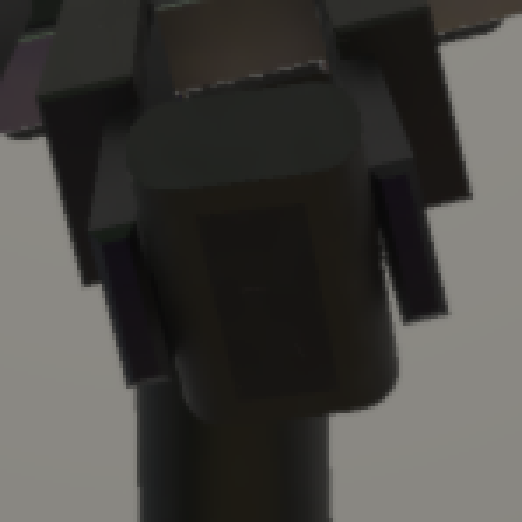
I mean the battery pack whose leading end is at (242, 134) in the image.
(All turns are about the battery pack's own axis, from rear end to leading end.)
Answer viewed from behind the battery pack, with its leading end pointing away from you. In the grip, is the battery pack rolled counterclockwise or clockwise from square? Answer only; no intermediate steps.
Counterclockwise

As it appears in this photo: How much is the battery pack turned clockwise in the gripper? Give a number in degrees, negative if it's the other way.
5.5

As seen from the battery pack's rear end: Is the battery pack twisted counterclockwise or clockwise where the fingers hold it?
Counterclockwise

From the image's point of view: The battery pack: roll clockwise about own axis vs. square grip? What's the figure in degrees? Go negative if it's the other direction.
5.5
